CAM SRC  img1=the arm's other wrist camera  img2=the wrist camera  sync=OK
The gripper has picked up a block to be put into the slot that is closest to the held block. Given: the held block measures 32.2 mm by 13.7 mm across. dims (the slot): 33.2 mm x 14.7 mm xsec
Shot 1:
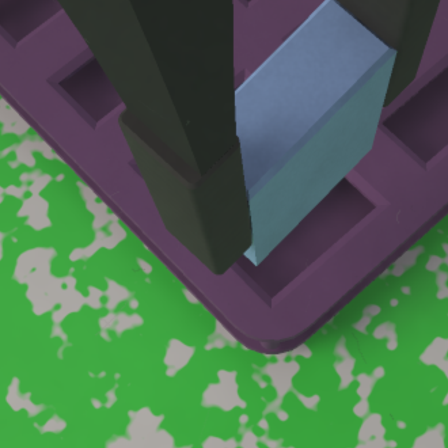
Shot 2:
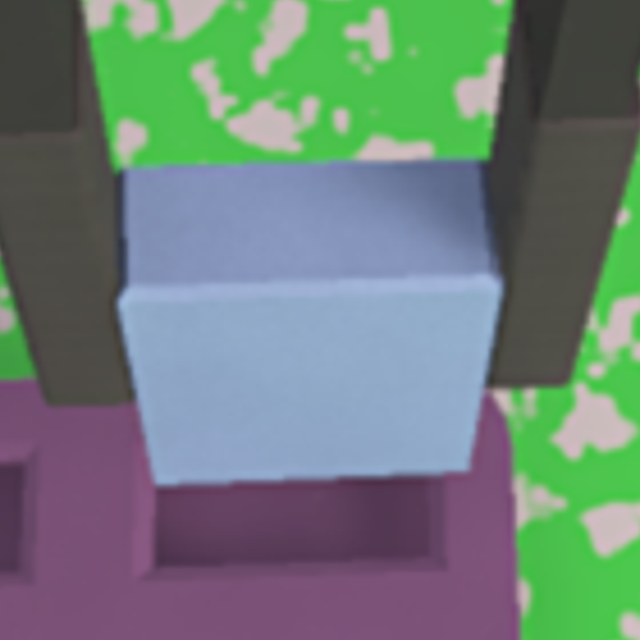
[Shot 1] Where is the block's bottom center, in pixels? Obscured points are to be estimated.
[288, 186]

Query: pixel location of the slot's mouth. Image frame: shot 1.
[303, 227]

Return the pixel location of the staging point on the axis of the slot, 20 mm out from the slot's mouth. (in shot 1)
[309, 181]

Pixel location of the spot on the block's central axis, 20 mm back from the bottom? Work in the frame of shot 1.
[289, 137]

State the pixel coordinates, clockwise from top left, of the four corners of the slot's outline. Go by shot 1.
[227, 252], [333, 161], [378, 203], [271, 296]

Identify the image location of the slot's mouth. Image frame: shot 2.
[289, 502]

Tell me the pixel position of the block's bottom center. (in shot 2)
[308, 423]

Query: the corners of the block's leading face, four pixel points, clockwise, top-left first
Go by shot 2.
[161, 380], [447, 369], [457, 467], [164, 480]

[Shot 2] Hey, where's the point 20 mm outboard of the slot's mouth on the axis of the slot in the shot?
[267, 427]

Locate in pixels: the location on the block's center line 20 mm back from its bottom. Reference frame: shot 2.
[307, 314]

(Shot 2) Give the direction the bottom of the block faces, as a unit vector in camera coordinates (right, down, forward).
[-0.06, 0.32, 0.94]

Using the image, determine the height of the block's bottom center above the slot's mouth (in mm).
23

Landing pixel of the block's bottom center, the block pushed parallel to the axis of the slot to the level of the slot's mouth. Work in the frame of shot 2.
[328, 509]

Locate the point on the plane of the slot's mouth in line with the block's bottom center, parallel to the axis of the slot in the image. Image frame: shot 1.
[284, 237]

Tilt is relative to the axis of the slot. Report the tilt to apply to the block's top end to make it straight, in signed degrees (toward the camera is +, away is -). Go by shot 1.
-6.7°

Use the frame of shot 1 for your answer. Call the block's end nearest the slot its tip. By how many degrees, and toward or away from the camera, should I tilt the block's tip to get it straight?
6.7 degrees, toward the camera.

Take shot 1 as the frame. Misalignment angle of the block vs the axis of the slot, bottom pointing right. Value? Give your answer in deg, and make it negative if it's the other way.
1.1

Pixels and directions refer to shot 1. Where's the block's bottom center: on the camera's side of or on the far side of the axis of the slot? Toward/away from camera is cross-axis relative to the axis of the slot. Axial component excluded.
camera's side

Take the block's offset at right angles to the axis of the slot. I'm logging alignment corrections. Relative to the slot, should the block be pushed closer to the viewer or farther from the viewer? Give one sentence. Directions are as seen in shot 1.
It should be pushed farther from the viewer.

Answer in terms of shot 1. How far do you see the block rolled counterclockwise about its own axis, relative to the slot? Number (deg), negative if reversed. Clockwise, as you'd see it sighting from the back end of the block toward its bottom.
3.2

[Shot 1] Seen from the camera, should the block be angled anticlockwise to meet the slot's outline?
No

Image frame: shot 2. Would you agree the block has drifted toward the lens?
Yes

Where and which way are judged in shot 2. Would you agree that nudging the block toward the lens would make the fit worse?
Yes
